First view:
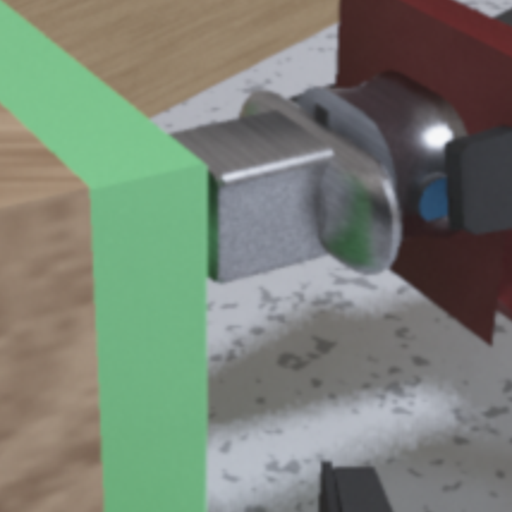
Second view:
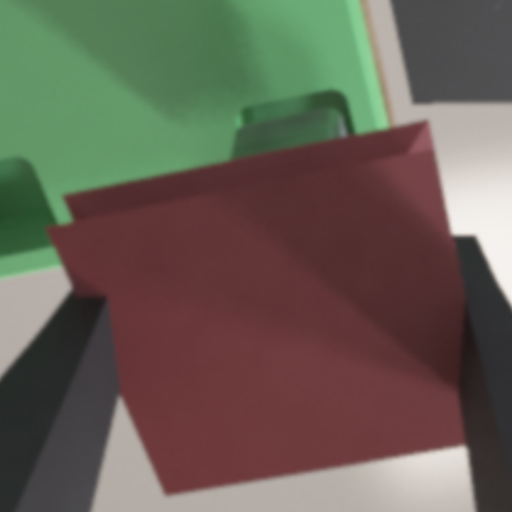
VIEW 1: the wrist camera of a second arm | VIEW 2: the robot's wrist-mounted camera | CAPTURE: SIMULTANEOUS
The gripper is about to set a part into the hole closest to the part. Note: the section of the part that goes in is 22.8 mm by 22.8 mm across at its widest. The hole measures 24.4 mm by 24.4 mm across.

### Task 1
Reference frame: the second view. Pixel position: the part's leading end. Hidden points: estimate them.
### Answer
(298, 161)

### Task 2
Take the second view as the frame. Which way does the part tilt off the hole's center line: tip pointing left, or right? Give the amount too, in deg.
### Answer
0°

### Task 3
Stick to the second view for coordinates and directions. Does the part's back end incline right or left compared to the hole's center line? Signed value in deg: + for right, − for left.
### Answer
0

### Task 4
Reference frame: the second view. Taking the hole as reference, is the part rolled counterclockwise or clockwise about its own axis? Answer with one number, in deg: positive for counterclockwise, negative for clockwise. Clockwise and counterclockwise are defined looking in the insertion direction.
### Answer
0

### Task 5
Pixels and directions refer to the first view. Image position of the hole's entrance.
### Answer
(163, 218)

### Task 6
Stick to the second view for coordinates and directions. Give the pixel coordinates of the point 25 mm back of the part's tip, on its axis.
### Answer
(293, 224)

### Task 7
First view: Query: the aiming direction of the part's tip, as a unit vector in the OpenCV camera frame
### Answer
[-0.89, 0.25, -0.39]

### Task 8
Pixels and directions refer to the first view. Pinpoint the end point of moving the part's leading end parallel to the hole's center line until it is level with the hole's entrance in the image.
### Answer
(161, 216)

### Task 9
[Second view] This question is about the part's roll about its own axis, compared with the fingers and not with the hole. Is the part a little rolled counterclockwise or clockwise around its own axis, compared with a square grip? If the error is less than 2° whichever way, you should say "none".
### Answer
Counterclockwise

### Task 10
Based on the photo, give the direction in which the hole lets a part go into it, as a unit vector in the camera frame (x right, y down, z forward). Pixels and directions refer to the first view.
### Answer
[-0.89, 0.25, -0.38]

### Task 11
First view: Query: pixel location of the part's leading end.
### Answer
(190, 209)

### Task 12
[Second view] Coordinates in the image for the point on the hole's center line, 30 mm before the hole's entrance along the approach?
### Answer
(297, 221)

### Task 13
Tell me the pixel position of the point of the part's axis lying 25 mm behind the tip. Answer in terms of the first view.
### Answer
(307, 180)

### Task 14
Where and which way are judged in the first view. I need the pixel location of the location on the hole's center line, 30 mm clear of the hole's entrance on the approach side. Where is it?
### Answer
(305, 183)

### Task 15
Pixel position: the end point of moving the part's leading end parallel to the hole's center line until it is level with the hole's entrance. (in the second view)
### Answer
(299, 148)

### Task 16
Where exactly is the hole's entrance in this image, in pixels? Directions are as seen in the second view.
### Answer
(302, 147)

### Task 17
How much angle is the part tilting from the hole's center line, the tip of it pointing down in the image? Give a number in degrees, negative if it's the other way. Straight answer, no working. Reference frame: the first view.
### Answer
0
